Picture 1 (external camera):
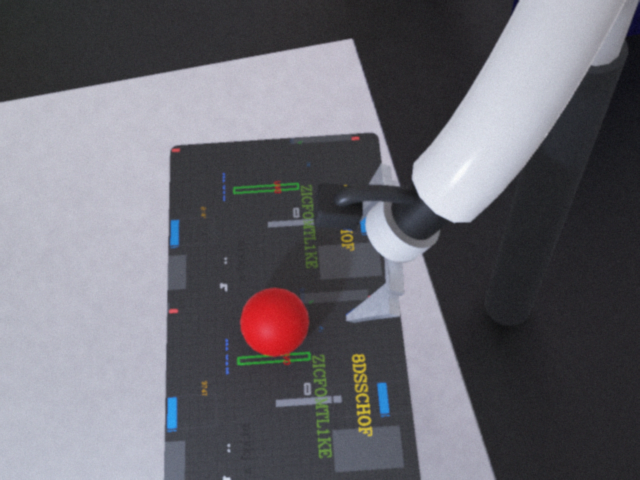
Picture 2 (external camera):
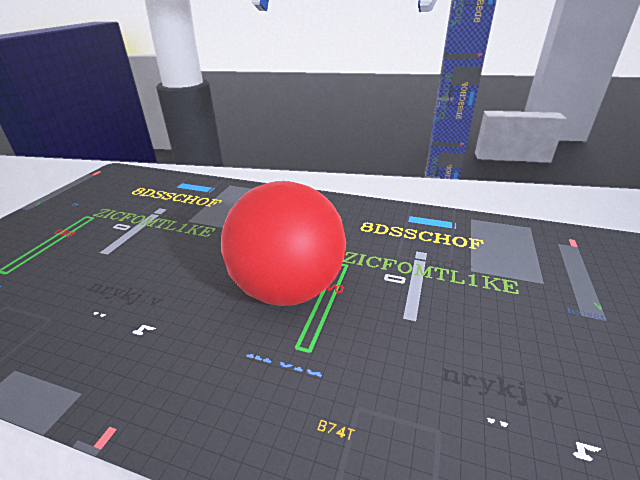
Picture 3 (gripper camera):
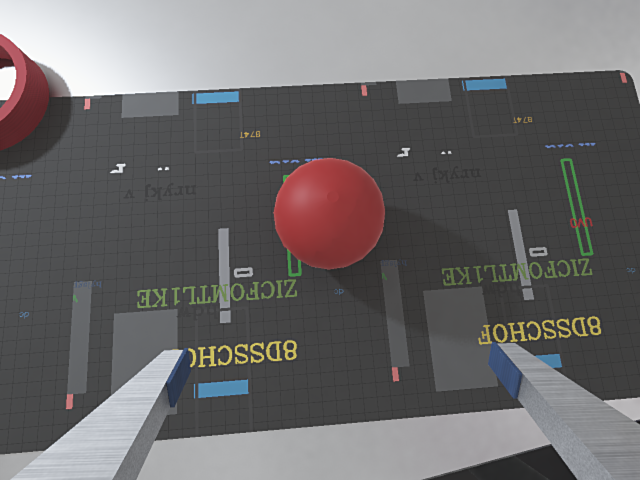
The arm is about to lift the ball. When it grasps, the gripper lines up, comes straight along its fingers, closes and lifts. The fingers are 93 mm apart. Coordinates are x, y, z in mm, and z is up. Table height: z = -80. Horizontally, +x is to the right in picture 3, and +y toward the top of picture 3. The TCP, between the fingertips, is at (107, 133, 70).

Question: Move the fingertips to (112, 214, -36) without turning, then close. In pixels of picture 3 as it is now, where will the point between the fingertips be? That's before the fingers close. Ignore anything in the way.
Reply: (334, 205)

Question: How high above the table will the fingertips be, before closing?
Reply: 44 mm

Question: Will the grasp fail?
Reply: No

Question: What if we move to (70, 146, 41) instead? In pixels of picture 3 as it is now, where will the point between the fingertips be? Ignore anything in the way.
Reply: (240, 313)

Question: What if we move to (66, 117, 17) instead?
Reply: (239, 381)
